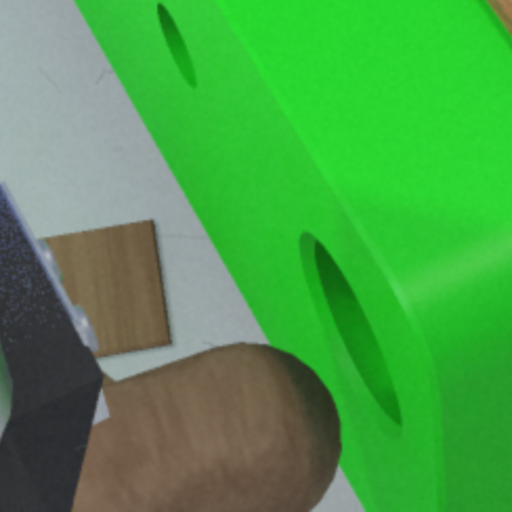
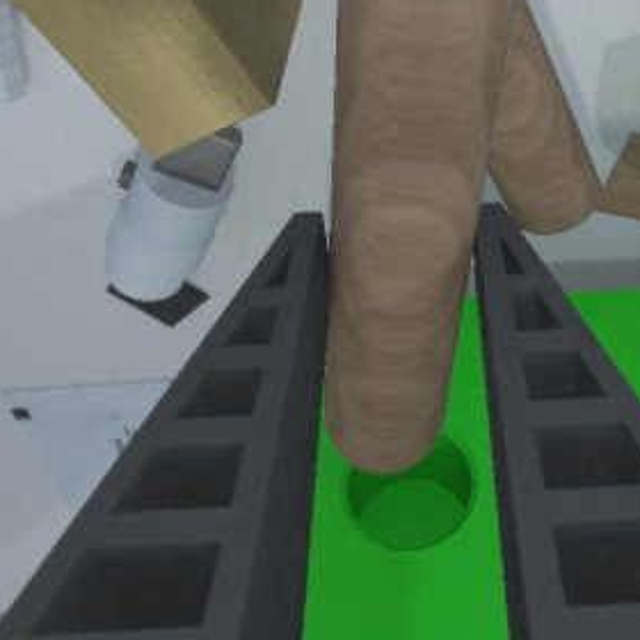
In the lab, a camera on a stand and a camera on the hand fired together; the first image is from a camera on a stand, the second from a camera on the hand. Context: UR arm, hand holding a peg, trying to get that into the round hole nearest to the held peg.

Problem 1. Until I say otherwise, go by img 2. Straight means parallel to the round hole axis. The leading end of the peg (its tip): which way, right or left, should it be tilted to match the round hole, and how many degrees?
Right, 7°
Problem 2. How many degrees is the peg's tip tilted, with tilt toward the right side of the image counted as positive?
-7°
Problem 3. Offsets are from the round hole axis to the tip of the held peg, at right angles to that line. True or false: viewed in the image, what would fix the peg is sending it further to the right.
True
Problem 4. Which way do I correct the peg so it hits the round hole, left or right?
right
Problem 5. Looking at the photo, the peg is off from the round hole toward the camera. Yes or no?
No
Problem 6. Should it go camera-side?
Yes.
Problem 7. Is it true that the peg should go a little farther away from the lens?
No
